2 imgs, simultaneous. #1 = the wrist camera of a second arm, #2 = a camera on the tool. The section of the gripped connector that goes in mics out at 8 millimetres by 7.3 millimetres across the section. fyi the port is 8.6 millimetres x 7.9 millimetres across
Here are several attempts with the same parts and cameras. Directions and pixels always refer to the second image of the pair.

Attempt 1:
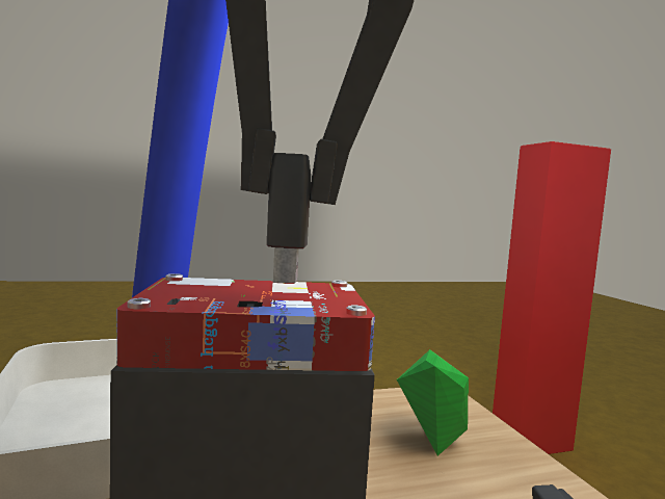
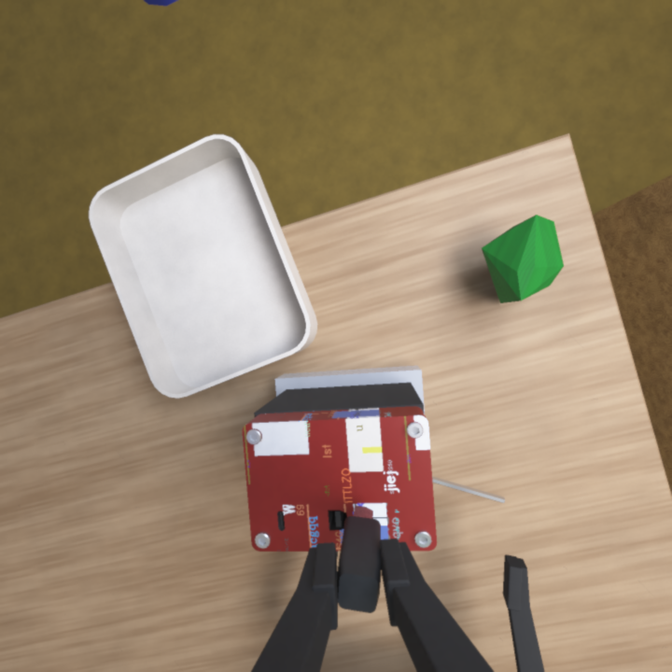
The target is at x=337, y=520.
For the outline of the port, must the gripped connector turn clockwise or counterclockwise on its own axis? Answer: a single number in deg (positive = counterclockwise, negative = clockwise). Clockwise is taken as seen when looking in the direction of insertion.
8.5
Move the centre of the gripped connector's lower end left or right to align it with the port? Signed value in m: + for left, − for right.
0.0098
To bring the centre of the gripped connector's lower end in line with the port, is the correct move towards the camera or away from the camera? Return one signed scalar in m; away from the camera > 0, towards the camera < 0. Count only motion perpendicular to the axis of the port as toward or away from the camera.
0.0074
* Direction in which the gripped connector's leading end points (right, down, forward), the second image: [0.12, -0.03, 0.99]

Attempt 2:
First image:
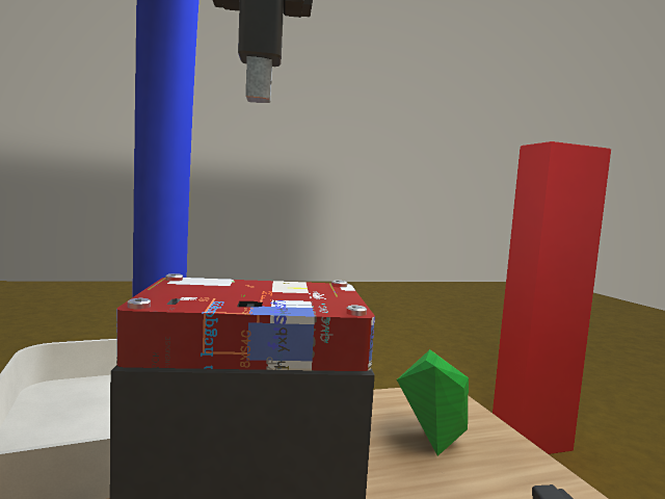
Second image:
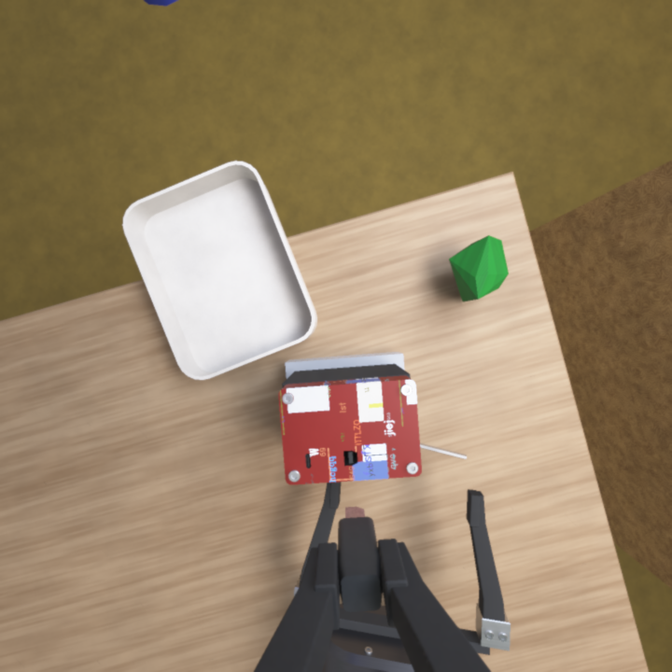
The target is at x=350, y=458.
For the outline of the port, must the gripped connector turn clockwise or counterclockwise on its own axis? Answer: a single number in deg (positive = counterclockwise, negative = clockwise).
0.0
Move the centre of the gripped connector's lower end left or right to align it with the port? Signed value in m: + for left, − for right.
0.0000
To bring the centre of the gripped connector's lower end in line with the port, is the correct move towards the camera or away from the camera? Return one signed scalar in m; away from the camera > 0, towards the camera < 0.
0.0000
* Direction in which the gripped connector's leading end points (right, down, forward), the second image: [0.03, -0.03, 1.00]

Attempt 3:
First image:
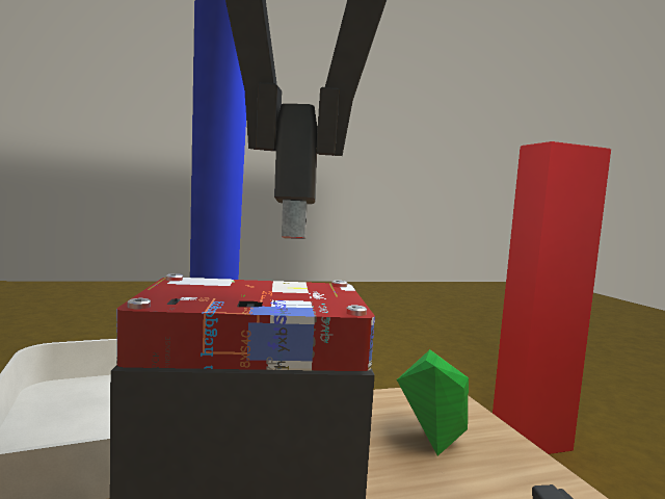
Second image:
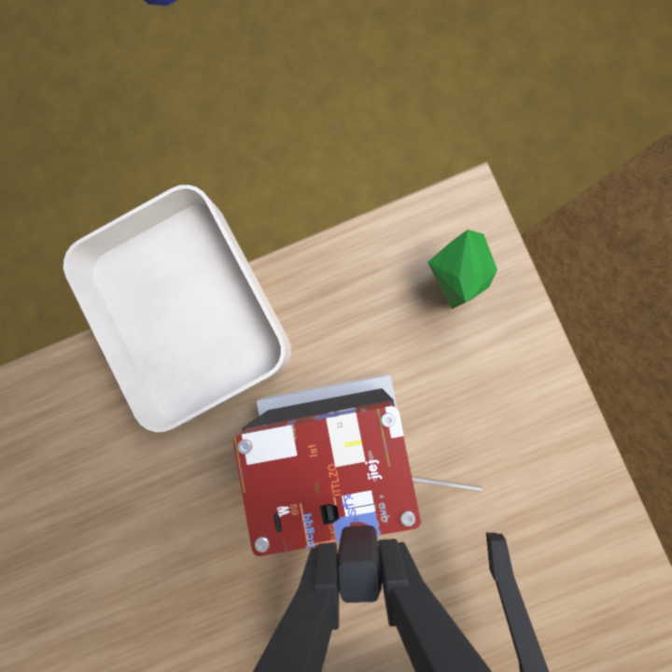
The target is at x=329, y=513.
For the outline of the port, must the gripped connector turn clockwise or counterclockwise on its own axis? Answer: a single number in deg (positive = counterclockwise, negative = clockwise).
6.7
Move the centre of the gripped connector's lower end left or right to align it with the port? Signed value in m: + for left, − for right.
0.0129
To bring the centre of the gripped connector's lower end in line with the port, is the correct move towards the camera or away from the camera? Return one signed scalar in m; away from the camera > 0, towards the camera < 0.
0.0026
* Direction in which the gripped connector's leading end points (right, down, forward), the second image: [0.09, 0.19, 0.98]

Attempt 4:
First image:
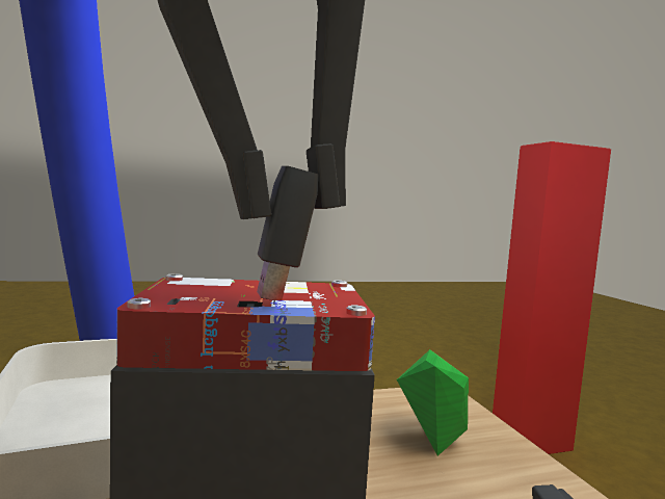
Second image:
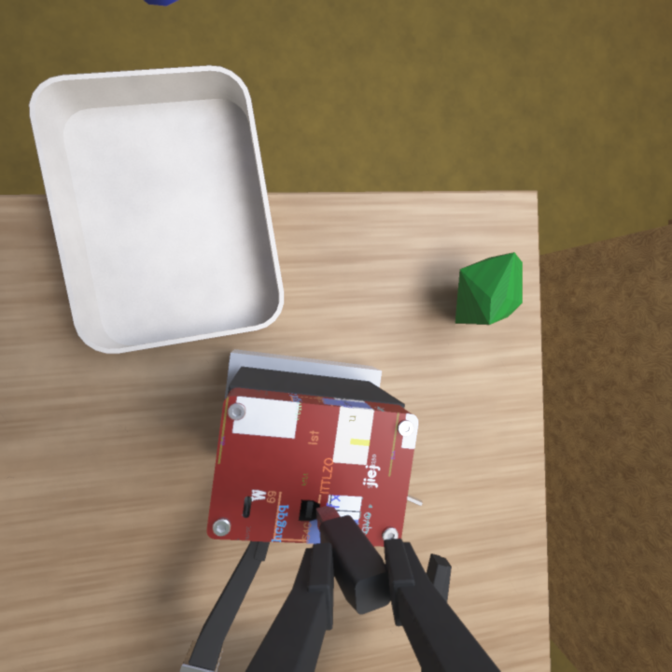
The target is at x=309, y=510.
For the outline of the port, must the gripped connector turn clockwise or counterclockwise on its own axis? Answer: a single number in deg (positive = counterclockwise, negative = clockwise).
-12.3
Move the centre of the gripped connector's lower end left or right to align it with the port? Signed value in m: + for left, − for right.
0.0056
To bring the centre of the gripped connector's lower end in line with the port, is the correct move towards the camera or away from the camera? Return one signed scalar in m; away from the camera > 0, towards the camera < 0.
-0.0024
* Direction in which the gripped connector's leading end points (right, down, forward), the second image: [-0.33, -0.06, 0.94]

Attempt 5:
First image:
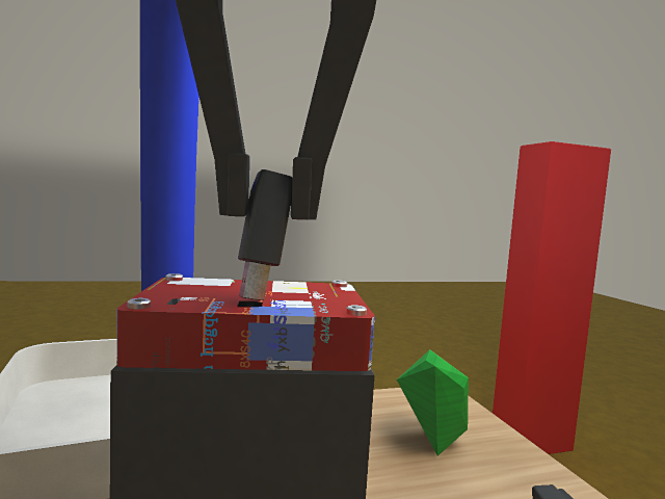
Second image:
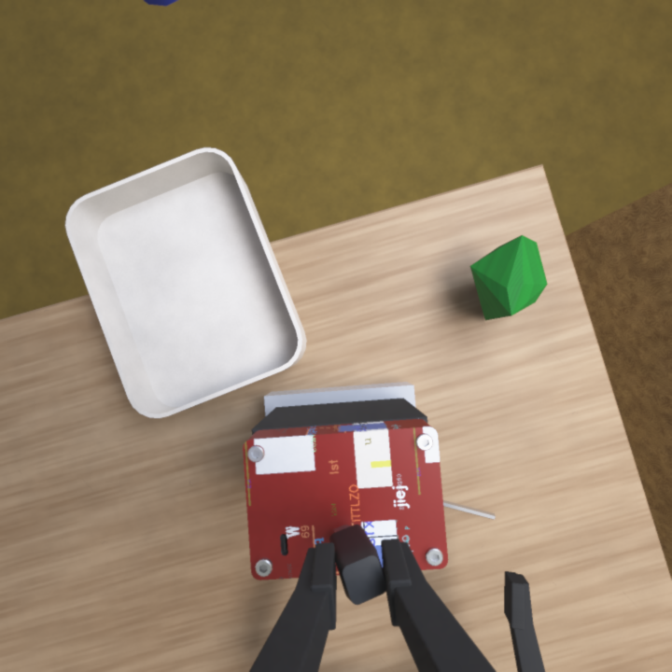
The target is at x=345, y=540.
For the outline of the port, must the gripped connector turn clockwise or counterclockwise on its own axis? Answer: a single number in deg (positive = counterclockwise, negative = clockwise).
-14.2
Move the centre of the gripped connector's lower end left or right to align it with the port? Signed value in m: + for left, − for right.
0.0001
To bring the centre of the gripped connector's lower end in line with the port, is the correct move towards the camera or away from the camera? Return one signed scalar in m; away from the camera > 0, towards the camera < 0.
0.0025
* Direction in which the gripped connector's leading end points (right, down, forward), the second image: [-0.09, 0.23, 0.97]

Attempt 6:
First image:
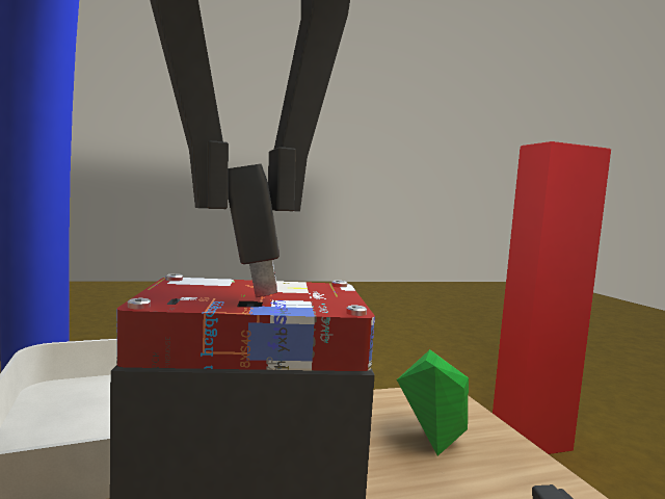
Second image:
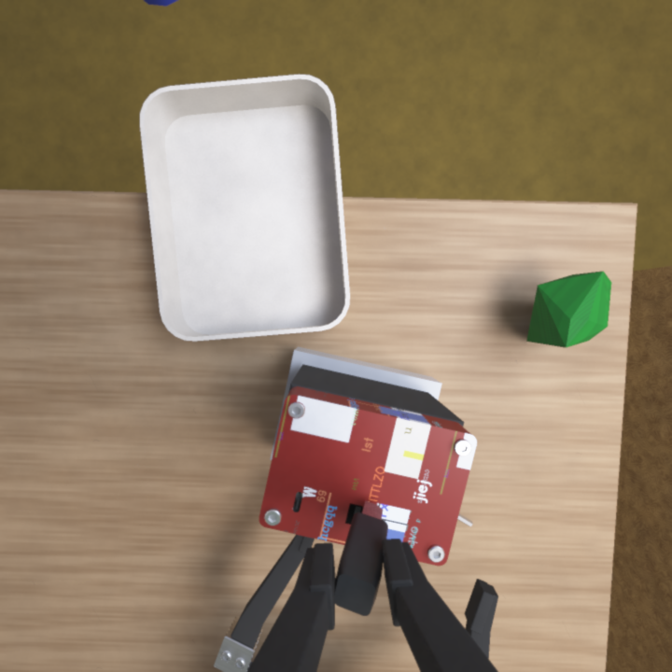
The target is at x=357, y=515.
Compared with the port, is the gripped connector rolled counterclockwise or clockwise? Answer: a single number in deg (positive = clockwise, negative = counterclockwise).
-0.6
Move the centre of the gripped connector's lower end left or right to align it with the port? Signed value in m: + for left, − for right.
0.0062
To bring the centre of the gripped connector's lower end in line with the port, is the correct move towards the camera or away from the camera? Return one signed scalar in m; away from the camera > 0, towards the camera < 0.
0.0019
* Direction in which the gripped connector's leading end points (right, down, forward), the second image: [0.23, -0.09, 0.97]
